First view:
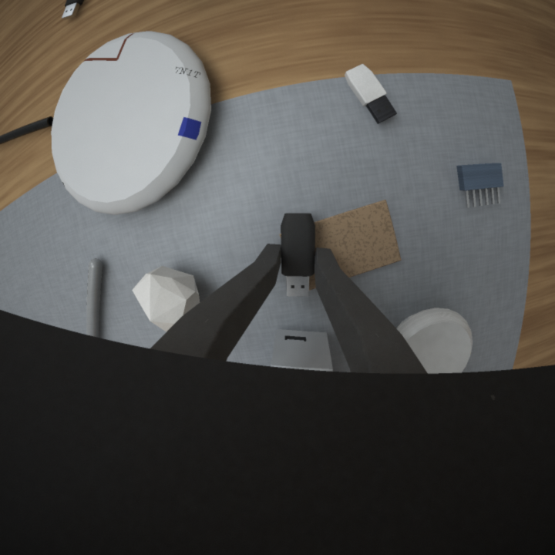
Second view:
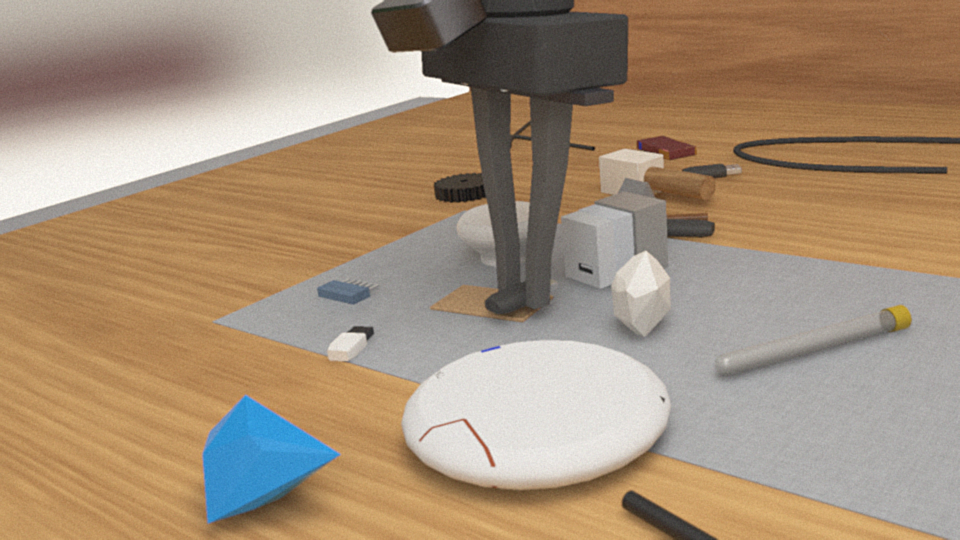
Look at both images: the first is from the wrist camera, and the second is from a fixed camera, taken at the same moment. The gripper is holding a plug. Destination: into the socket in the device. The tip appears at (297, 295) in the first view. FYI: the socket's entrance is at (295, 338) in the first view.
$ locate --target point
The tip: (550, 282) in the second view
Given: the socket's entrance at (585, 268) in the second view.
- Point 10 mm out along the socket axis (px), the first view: (296, 323)
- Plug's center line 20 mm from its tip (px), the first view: (297, 259)
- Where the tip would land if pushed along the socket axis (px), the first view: (293, 338)
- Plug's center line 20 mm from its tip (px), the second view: (524, 293)
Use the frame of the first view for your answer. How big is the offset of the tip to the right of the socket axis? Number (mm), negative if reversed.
-1.0
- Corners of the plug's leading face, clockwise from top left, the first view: (286, 293), (308, 293), (308, 296), (286, 296)
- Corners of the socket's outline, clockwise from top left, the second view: (578, 262), (592, 266), (592, 274), (578, 270)
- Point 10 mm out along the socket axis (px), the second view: (572, 273)
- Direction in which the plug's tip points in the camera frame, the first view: [0.02, 0.95, 0.32]
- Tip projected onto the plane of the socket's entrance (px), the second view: (586, 269)
